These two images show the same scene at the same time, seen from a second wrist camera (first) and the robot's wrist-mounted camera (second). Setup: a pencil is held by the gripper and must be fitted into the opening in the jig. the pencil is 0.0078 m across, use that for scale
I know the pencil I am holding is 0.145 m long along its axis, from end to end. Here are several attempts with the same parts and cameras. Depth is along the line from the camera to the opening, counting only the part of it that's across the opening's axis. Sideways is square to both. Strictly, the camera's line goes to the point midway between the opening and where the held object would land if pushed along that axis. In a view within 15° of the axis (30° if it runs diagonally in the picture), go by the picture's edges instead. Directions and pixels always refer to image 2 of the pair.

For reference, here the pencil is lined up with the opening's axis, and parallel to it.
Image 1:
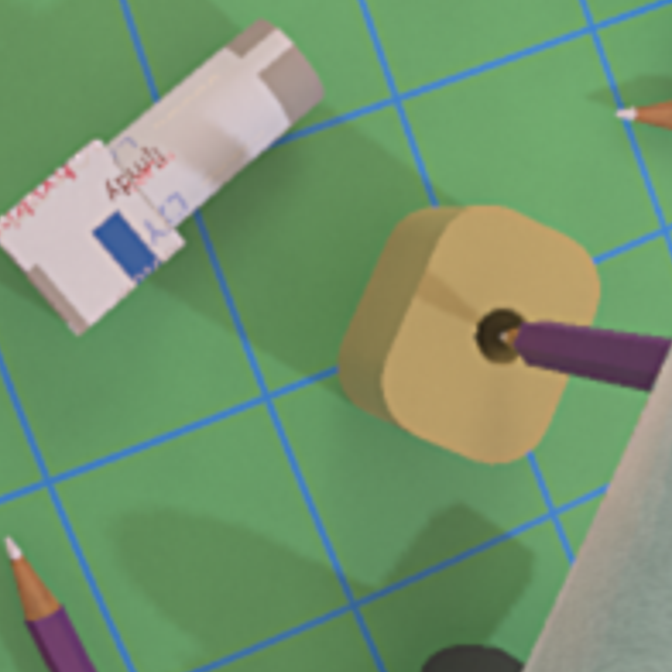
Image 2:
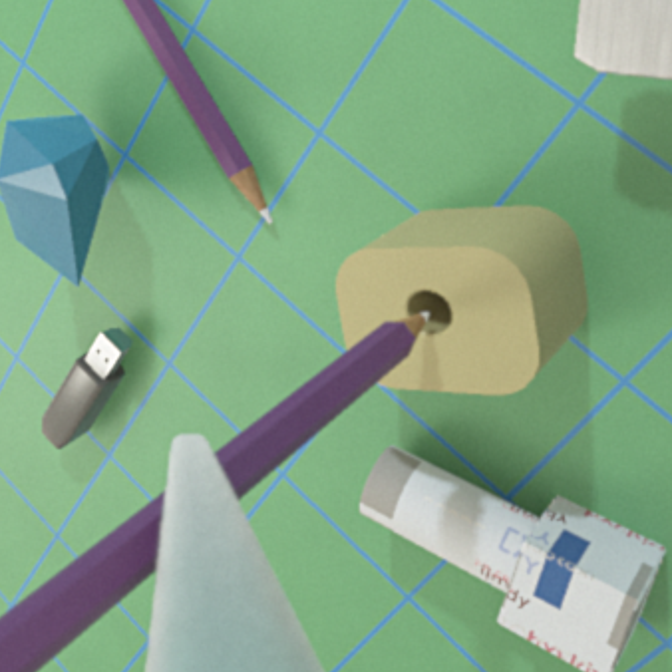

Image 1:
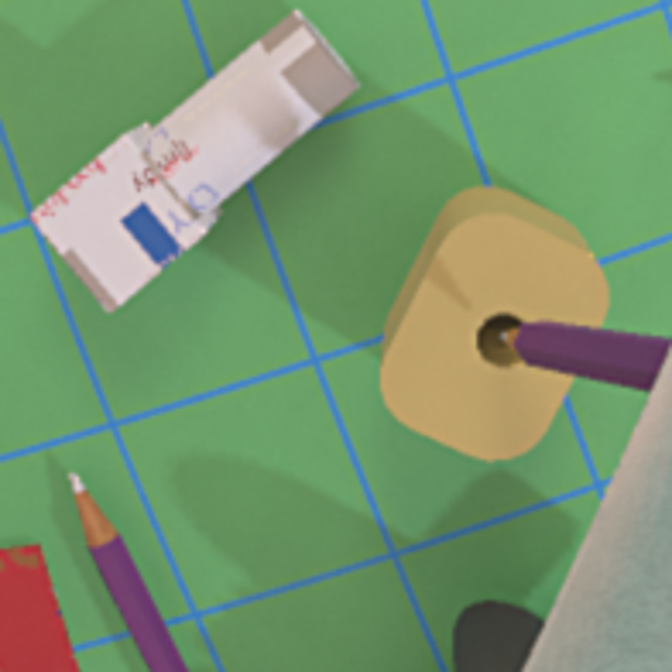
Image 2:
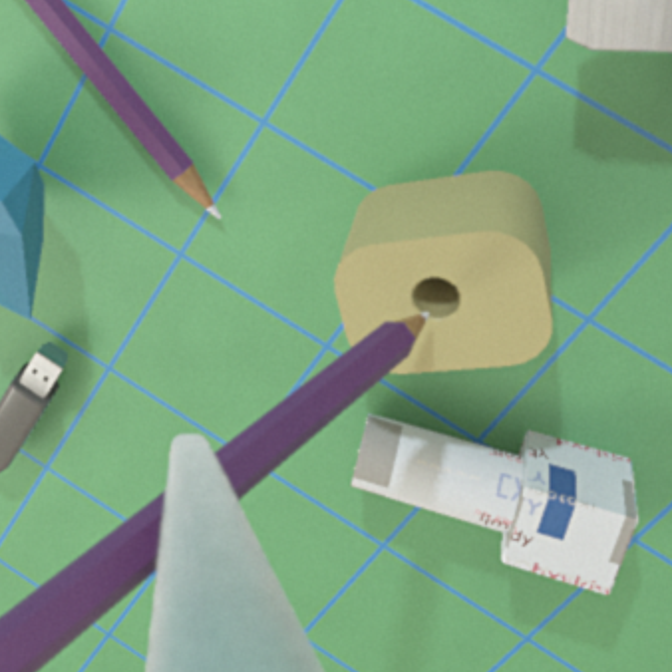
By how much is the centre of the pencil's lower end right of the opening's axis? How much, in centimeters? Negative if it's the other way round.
-0.12

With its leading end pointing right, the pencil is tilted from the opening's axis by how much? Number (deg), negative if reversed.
19

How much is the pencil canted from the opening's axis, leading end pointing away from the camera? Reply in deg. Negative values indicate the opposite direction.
5

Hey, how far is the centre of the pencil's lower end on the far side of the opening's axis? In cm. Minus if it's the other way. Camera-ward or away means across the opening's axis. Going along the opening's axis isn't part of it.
0.14

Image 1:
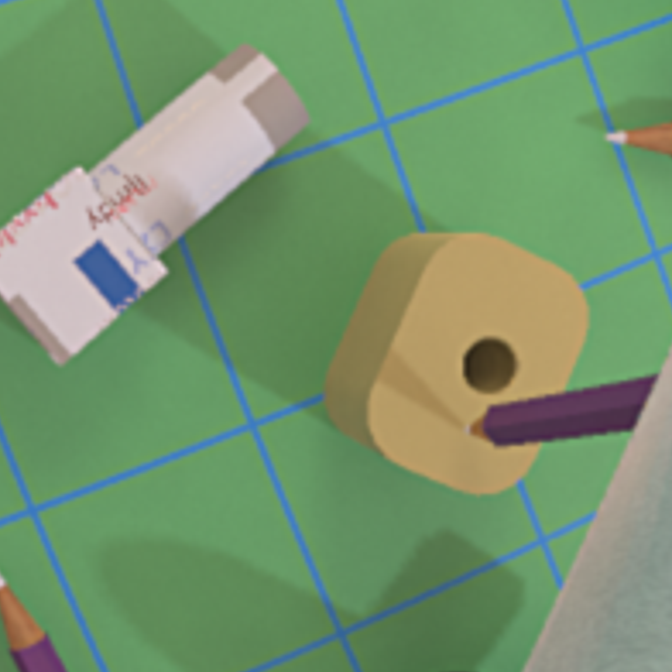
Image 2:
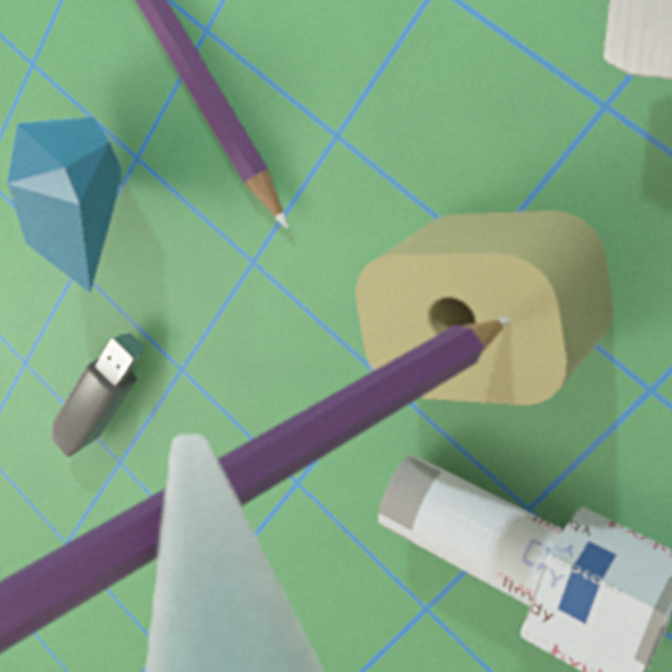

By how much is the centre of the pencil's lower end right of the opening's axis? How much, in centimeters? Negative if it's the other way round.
1.08

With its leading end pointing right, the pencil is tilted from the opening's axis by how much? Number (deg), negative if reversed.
11

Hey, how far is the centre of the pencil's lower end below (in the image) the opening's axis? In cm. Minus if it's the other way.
-0.35

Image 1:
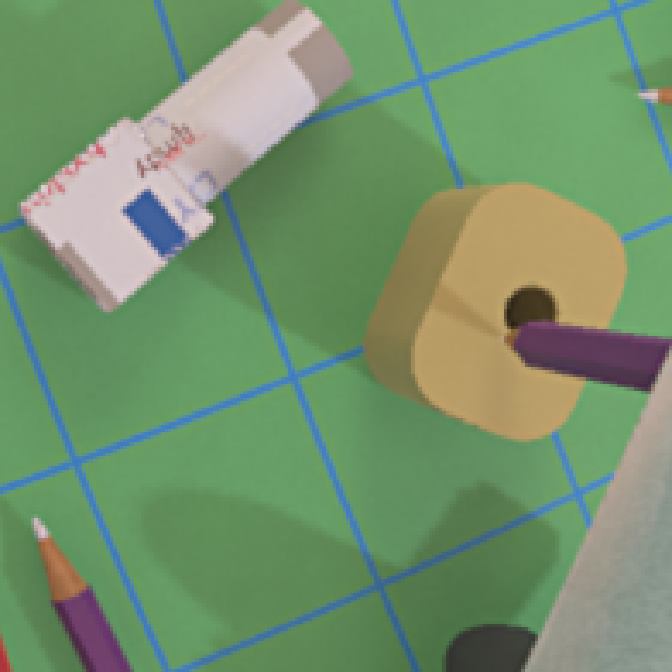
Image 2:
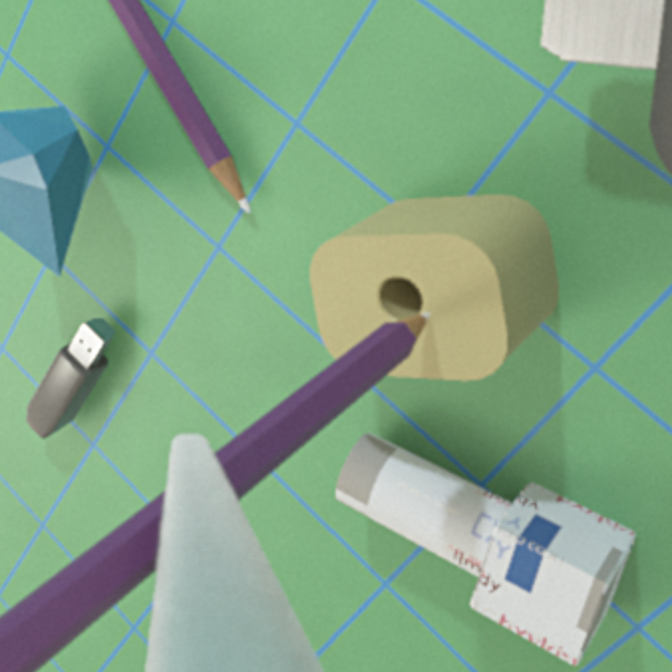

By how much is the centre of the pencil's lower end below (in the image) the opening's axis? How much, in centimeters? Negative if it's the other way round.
0.57

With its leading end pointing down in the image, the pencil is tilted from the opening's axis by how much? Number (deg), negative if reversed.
0

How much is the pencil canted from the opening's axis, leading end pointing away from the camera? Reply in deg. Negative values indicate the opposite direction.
0

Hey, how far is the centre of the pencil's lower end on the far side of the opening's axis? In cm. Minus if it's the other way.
-0.30

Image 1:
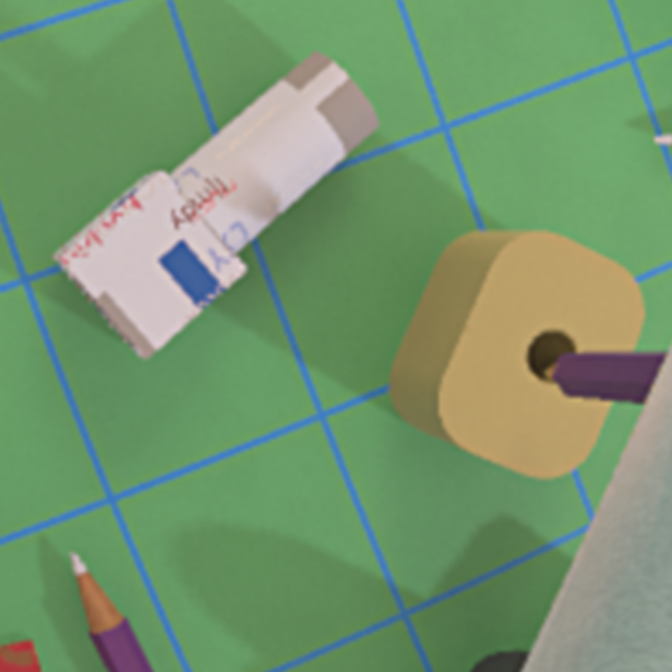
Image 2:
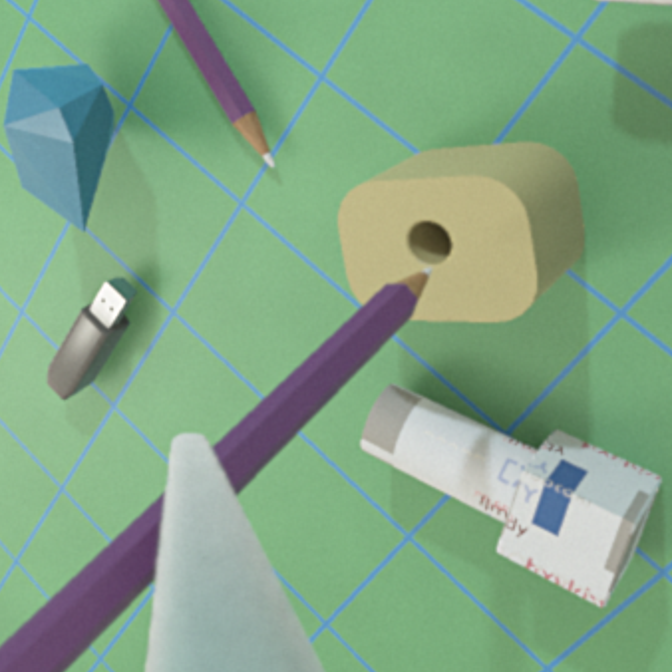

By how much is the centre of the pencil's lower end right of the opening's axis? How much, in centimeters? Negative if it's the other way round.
0.41

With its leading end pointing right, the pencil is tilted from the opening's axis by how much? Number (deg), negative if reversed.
0

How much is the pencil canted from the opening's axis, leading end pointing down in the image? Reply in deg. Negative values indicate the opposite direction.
-6

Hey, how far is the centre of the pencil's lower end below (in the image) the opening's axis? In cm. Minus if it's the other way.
0.20

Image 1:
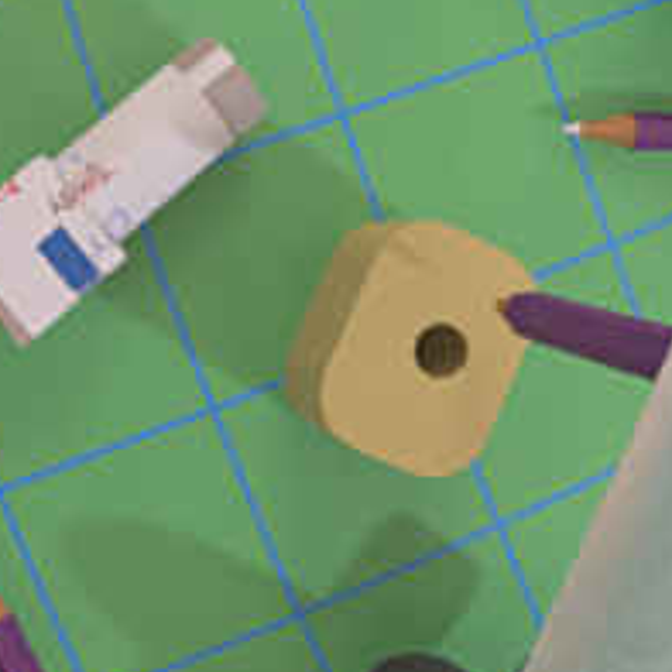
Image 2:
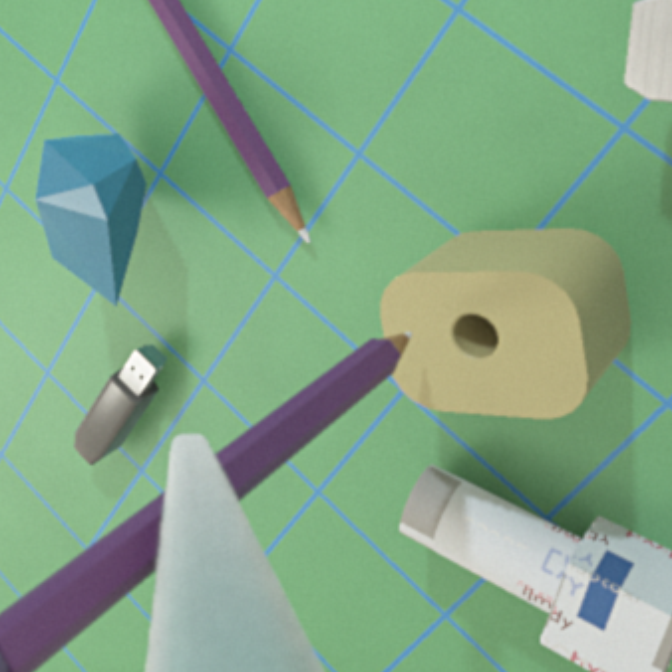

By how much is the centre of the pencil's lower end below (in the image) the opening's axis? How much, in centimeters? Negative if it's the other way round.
-0.87

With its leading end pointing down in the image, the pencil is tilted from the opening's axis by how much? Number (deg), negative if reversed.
0

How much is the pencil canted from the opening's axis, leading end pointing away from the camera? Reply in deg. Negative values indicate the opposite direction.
4

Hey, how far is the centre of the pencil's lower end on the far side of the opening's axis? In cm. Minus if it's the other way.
0.66
